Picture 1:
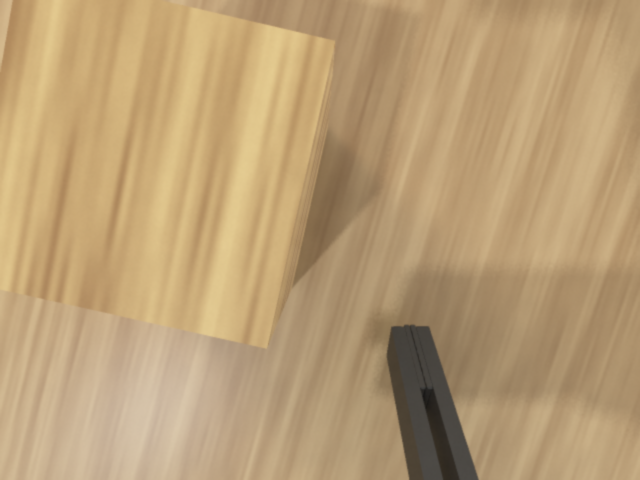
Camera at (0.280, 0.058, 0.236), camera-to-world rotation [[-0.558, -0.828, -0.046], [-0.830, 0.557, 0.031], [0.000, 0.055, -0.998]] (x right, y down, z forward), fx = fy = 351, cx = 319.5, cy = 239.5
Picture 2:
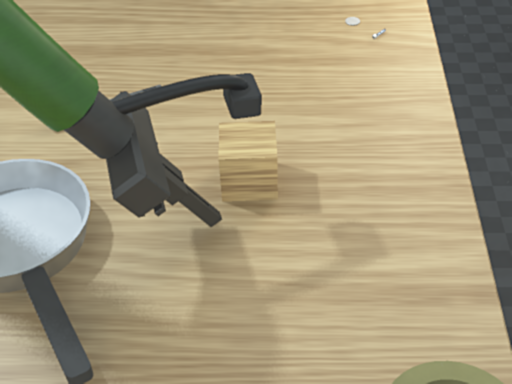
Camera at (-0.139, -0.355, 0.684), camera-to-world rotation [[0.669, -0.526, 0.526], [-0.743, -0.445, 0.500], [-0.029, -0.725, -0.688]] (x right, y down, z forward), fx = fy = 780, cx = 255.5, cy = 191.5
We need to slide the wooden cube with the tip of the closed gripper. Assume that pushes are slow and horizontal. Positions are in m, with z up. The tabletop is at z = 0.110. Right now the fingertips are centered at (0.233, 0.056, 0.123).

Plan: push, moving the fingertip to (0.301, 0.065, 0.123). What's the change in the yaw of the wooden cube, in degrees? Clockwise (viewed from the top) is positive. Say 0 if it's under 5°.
-13
